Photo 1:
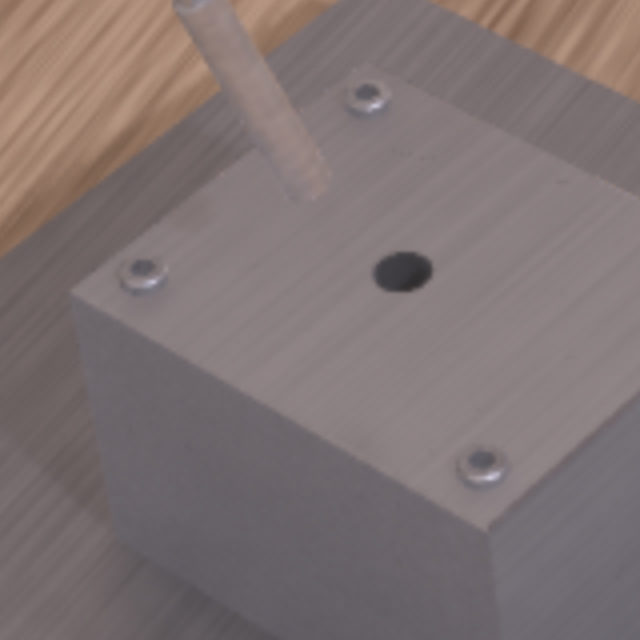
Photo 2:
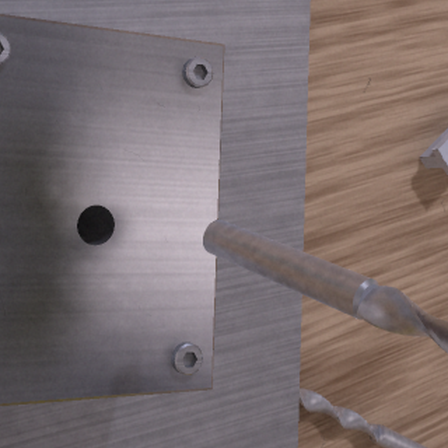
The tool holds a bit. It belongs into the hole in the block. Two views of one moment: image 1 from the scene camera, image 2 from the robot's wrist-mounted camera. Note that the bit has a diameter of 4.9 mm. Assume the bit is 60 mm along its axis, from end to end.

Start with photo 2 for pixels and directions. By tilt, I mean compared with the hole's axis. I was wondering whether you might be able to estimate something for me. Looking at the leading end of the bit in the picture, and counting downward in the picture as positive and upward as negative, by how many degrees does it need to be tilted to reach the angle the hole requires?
+11°

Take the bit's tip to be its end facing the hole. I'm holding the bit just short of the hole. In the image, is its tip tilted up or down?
Up

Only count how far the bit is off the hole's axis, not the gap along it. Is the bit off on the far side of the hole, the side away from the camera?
Yes

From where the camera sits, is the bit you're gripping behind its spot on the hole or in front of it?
Behind

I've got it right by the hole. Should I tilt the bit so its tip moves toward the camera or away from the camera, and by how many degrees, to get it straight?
Tip away from the camera, 14°
